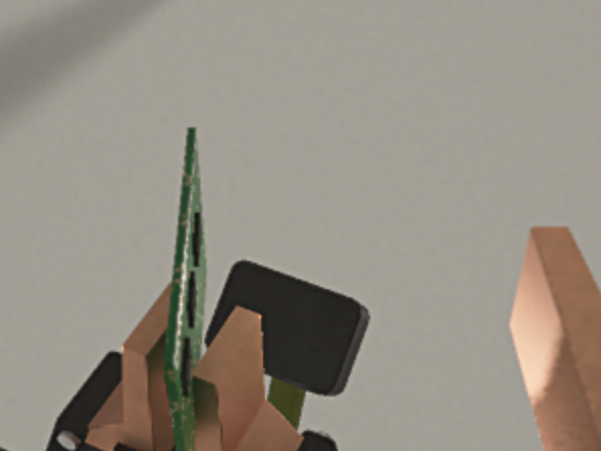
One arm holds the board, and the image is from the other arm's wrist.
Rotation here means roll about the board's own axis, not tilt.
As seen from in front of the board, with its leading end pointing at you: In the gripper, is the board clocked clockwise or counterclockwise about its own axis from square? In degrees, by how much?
Counterclockwise, 24°
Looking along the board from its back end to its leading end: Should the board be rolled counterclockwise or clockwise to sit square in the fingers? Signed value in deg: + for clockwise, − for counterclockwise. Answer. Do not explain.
-24
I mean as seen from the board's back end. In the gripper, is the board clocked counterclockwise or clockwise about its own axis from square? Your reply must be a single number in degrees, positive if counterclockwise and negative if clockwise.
-24
